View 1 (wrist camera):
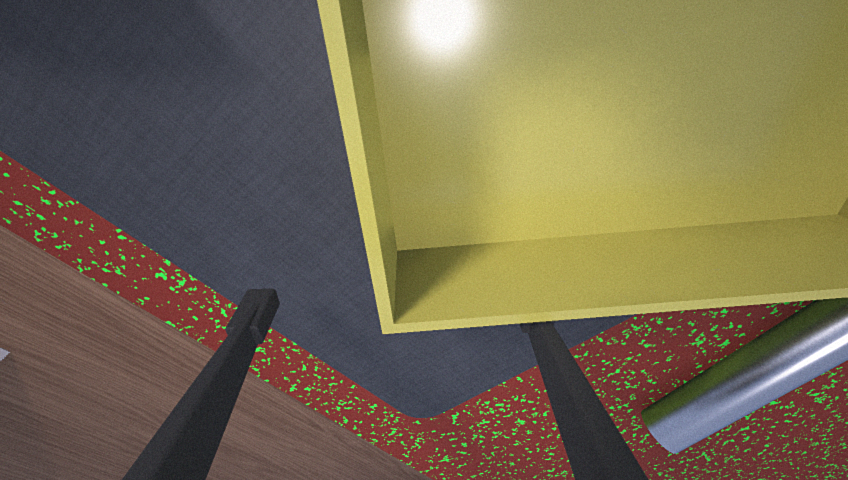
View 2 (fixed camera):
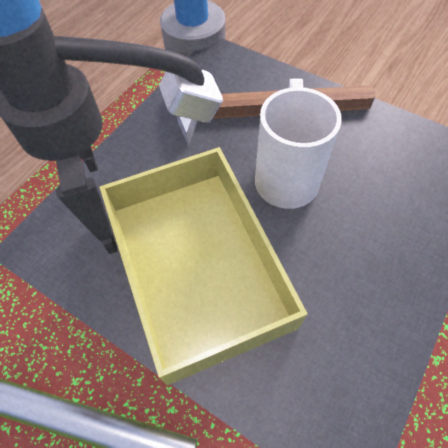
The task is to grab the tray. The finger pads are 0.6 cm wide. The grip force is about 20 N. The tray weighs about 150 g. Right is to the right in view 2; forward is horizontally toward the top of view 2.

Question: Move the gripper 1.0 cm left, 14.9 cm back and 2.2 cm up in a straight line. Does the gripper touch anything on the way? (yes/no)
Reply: no
